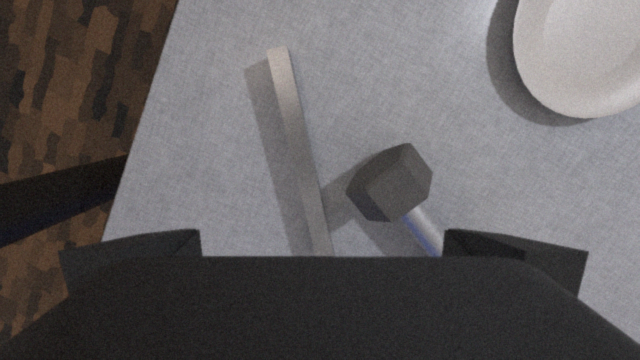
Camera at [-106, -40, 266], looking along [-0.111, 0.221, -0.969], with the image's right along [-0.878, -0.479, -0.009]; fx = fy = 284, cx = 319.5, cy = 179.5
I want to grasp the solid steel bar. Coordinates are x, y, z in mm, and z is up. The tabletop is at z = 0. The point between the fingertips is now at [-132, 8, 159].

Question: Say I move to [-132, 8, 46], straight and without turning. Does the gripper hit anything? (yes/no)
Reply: yes

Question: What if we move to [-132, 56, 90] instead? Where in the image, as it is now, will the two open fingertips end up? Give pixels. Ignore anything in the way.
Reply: [215, 253] and [361, 253]

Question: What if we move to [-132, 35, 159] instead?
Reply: [177, 293] and [406, 294]

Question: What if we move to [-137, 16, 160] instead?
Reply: [203, 266] and [441, 266]

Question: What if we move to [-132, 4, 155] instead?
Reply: [208, 233] and [444, 233]

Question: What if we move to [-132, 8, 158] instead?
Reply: [202, 242] and [441, 243]

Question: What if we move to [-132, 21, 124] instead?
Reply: [218, 234] and [402, 234]

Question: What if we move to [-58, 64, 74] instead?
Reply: [125, 206] and [264, 206]

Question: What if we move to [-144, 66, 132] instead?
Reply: [202, 315] and [381, 315]
